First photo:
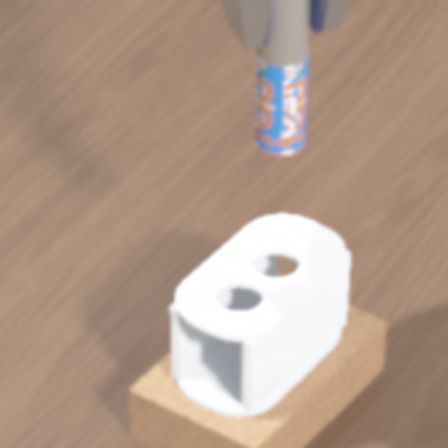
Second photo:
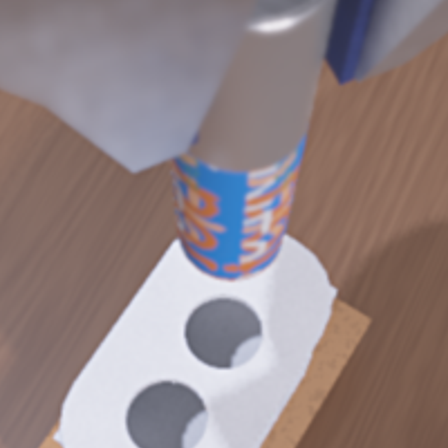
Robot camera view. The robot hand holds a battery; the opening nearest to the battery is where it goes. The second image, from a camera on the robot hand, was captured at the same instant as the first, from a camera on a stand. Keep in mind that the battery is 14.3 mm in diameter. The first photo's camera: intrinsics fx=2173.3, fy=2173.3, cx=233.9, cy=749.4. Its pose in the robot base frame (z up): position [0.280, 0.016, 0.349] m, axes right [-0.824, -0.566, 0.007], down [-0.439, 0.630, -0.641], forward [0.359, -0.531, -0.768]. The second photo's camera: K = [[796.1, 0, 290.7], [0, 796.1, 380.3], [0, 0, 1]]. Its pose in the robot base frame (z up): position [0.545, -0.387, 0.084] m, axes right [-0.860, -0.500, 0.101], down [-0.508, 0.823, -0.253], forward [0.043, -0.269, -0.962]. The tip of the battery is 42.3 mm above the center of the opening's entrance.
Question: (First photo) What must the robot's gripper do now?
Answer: It's lined up and straight, so guide it straight in.
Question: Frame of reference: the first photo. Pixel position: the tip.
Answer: (279, 142)
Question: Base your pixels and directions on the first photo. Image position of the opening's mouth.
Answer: (276, 263)
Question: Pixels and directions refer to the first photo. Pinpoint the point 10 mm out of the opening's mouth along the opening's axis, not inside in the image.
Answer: (276, 235)
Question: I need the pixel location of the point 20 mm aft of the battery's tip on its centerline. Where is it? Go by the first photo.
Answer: (281, 80)
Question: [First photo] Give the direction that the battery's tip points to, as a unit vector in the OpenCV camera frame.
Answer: [-0.01, 0.64, 0.77]
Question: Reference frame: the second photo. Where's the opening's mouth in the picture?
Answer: (223, 331)
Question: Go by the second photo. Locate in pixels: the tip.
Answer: (230, 233)
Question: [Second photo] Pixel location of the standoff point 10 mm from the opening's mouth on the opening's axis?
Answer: (224, 313)
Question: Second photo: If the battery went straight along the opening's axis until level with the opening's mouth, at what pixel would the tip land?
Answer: (224, 331)
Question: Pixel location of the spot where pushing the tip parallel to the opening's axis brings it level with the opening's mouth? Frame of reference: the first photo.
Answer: (276, 263)
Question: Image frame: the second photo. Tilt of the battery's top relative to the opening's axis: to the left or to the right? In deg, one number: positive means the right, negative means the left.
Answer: 0.0
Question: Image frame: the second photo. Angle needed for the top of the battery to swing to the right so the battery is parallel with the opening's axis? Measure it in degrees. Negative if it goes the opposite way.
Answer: 0.0
